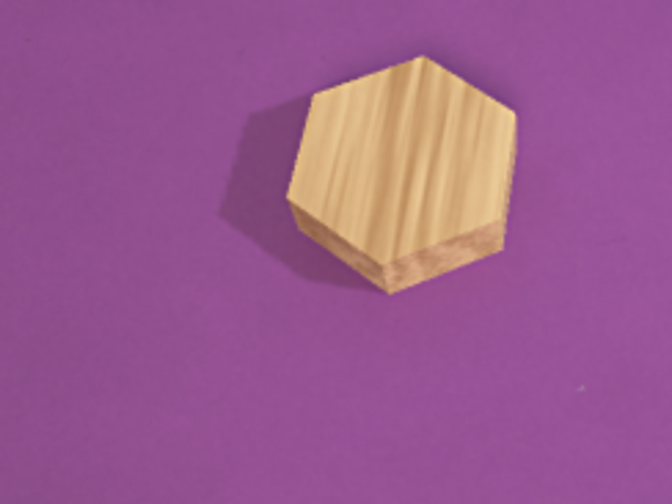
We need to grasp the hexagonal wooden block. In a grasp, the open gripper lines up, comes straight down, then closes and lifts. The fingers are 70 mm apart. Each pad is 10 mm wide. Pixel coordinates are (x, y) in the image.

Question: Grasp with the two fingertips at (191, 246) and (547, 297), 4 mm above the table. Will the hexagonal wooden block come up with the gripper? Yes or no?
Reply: No
